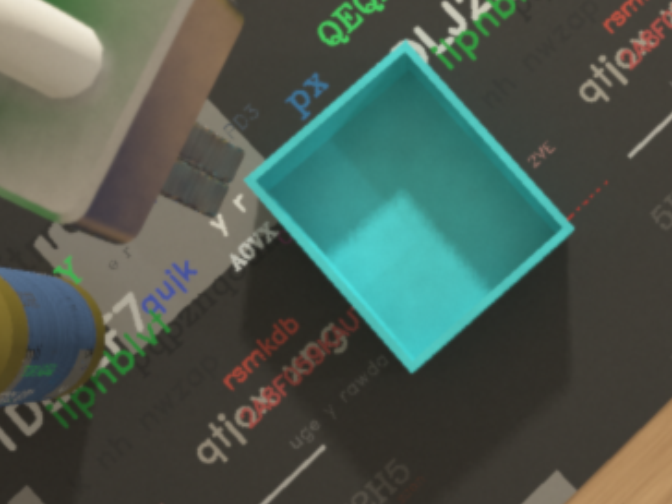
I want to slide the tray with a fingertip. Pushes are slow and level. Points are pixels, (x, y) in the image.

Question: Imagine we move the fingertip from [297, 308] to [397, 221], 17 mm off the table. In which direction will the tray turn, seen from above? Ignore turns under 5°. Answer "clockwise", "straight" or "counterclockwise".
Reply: straight
